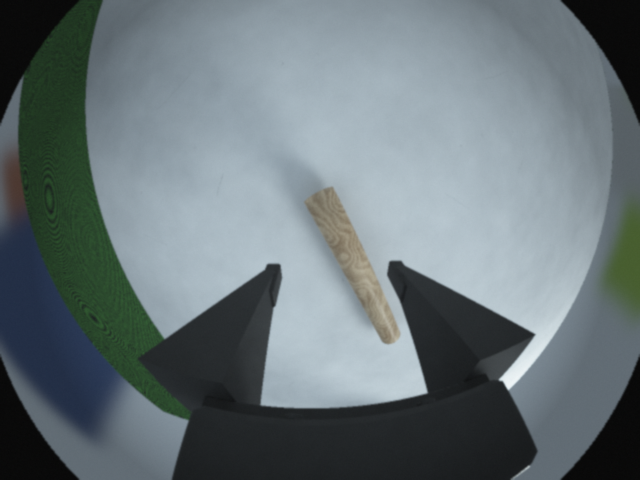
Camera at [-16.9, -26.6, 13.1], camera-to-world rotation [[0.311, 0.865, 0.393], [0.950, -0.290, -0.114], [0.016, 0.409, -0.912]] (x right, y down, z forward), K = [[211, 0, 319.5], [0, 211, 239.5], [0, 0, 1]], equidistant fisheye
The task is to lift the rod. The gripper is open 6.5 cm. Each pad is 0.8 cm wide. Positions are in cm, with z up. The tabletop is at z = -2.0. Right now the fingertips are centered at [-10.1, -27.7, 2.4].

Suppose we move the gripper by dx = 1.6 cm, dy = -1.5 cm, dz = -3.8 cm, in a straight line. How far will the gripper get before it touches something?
About 2.9 cm

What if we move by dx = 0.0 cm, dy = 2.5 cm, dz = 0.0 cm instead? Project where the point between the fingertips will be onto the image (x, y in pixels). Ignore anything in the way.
[375, 258]
